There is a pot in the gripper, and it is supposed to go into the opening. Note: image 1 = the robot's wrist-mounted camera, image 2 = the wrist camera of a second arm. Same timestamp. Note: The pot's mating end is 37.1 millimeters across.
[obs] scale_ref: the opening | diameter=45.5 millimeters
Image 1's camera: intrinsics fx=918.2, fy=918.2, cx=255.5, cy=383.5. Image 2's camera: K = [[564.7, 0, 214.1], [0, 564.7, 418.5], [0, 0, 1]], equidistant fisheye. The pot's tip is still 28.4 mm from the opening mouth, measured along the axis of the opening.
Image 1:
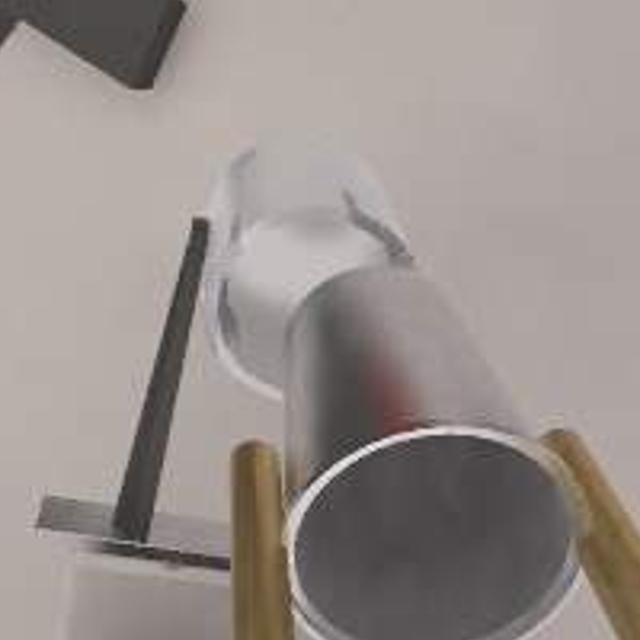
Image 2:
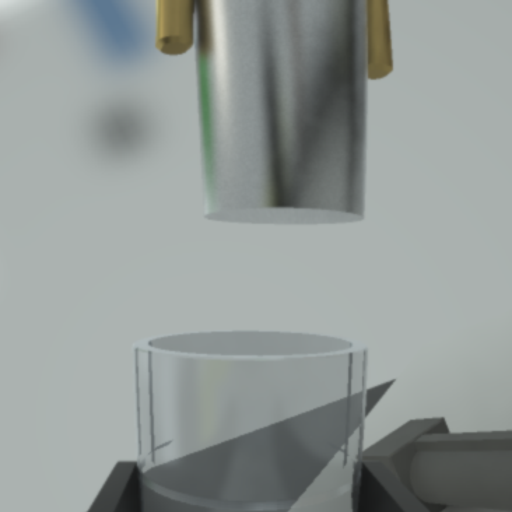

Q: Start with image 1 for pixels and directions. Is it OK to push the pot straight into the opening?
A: No. Shift the pot 10.5 mm left. Then guide it straight in.
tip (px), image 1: (371, 348)
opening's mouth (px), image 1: (313, 311)
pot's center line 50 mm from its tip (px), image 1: (415, 494)
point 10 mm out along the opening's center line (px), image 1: (317, 330)
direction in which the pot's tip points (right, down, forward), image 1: [-0.03, -0.50, 0.86]
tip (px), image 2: (284, 217)
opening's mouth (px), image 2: (250, 341)
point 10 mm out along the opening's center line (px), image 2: (250, 296)
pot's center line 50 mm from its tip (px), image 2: (280, 22)
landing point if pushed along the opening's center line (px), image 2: (283, 337)
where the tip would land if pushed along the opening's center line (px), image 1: (355, 291)
